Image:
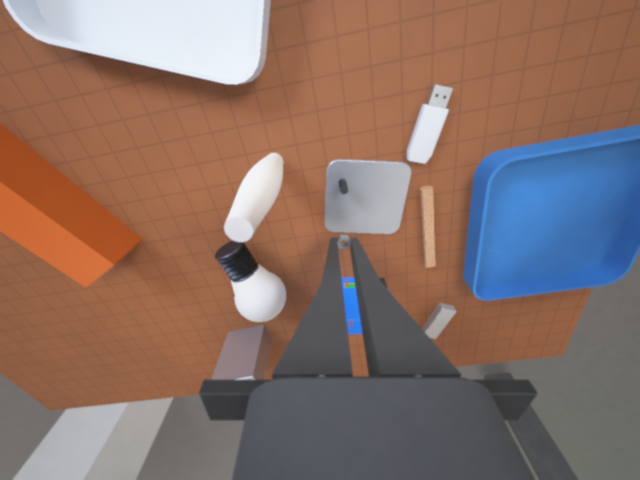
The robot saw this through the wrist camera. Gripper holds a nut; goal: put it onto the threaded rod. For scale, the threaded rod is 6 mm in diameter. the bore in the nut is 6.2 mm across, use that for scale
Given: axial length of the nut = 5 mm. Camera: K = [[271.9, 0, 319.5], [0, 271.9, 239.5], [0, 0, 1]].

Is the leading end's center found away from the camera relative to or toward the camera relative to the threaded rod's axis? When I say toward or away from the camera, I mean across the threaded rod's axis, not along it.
away
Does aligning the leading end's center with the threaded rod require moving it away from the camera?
no
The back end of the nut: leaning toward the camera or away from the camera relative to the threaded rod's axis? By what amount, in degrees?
Hard to tell from this view: probably between 20° toward and 15° away. I'd look again from closer, or from another side.
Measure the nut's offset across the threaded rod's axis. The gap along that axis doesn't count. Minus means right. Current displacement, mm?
6.8 mm
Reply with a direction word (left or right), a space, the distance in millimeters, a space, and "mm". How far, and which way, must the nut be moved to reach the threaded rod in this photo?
right 6.8 mm
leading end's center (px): [343, 240]
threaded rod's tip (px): [344, 190]
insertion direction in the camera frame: [0.00, -0.52, 0.86]
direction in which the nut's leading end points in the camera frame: [0.00, -0.52, 0.85]
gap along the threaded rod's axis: 2.0 mm
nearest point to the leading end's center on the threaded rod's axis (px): [344, 191]
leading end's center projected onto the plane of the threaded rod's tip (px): [342, 238]
